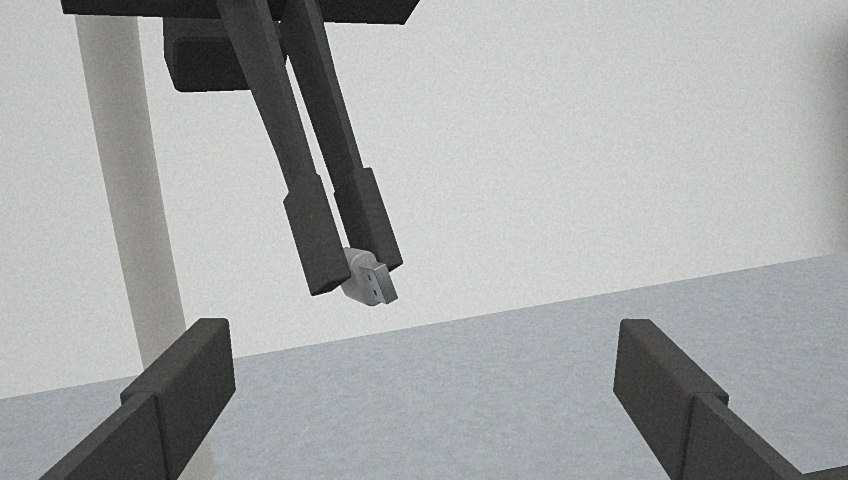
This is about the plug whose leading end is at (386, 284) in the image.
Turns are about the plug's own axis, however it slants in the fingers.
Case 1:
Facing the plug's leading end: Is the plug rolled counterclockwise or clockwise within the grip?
counterclockwise

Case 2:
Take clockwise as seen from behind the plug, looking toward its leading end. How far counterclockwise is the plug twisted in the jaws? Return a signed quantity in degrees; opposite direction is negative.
-13

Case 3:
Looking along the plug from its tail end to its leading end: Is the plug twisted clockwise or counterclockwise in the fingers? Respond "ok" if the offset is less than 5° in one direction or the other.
clockwise

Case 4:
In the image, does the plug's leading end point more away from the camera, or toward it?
toward

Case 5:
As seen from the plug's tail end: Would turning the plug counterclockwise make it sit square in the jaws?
yes
